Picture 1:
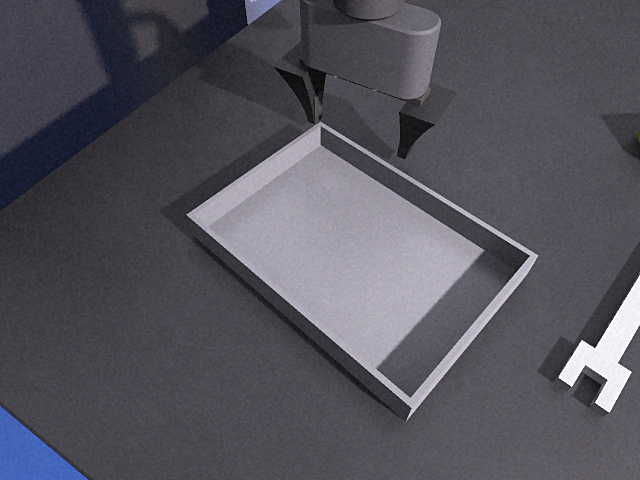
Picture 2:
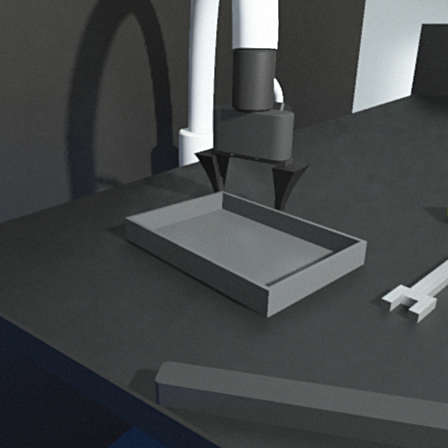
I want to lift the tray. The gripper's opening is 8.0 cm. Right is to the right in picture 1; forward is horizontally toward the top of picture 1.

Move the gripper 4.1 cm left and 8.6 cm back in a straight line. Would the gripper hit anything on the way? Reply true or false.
true
